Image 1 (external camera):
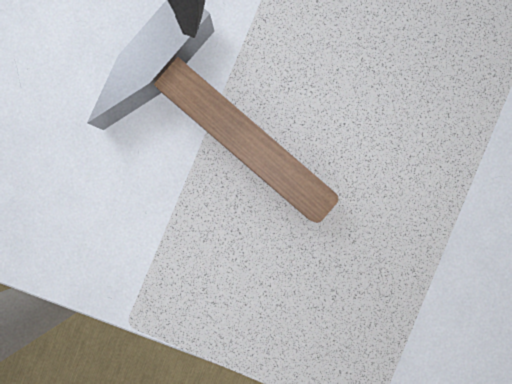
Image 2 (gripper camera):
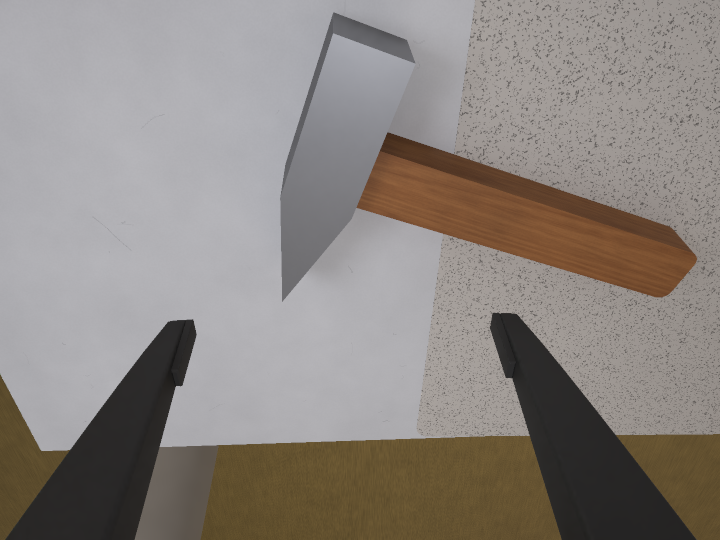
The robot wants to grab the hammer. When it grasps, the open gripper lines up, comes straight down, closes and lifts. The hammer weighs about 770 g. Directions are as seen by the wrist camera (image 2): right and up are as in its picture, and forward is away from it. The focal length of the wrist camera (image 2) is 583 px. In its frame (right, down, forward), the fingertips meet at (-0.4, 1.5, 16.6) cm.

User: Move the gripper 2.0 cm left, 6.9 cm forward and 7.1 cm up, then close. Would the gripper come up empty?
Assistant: No
